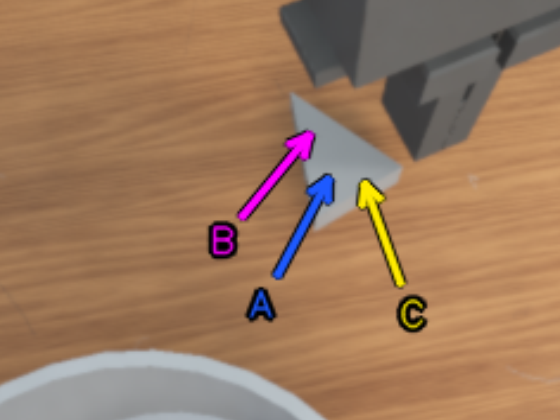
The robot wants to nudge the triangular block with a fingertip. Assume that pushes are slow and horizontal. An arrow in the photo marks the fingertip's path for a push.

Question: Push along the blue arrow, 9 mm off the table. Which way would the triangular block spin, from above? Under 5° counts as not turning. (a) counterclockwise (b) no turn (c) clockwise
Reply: a
